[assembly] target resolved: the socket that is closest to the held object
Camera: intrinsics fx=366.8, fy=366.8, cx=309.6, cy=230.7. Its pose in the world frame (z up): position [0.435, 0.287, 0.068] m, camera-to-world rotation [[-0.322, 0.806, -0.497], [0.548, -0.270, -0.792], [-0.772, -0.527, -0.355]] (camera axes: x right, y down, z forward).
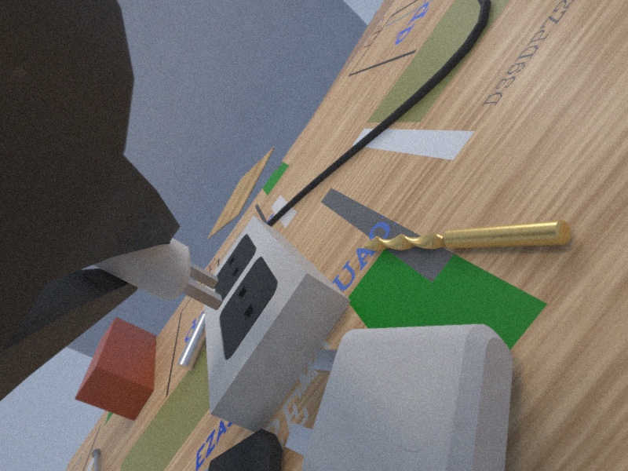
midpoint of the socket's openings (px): (245, 302)
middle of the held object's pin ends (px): (217, 292)
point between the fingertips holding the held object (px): (152, 253)
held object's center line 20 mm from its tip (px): (173, 268)
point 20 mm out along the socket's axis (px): (205, 280)
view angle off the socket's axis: 72 deg
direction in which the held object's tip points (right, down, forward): [0.77, 0.52, 0.36]
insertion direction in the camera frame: [0.77, 0.53, 0.35]
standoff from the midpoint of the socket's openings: 14.4 mm
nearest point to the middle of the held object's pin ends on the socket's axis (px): (216, 286)
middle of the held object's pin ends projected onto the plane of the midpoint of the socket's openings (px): (247, 308)
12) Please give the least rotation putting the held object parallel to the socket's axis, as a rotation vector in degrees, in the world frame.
[0, 0, 0]
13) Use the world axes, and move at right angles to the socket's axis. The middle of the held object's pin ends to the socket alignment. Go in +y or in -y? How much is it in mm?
6.3 mm -y
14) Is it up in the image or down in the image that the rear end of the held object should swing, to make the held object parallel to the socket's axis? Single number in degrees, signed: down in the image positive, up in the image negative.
0
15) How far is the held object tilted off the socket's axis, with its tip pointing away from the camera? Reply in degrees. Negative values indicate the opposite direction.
0
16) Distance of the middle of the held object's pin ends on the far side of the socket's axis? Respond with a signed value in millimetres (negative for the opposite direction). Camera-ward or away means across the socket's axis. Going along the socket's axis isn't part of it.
-7.1
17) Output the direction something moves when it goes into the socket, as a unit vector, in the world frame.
[0.00, 0.00, -1.00]
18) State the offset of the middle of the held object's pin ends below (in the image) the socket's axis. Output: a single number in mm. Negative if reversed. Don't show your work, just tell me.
1.9
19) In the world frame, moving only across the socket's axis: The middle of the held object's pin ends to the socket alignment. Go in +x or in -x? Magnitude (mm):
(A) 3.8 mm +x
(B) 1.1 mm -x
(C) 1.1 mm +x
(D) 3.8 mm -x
D
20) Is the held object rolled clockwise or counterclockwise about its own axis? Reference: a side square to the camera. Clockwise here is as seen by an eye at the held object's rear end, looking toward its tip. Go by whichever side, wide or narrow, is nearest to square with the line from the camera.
clockwise
